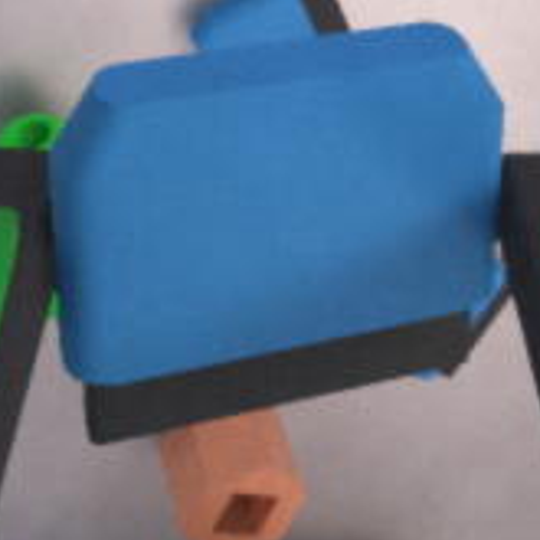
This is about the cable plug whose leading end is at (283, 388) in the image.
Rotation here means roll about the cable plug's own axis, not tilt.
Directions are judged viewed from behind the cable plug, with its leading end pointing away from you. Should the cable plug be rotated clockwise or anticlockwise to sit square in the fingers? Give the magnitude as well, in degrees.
18 degrees clockwise
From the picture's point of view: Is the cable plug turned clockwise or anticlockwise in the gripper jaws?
Anticlockwise
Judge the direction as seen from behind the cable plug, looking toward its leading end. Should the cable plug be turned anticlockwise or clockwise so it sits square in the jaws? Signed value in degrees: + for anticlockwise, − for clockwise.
-18
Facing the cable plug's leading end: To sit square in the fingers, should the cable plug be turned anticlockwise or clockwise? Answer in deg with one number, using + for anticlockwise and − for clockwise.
+18
